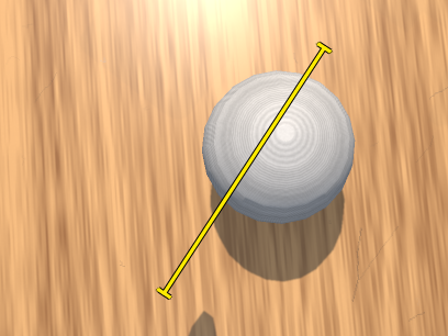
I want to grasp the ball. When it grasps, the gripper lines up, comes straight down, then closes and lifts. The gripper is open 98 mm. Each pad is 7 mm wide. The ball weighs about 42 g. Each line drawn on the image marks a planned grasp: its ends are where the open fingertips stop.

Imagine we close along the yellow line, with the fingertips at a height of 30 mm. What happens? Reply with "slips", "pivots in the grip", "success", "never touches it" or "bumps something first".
success
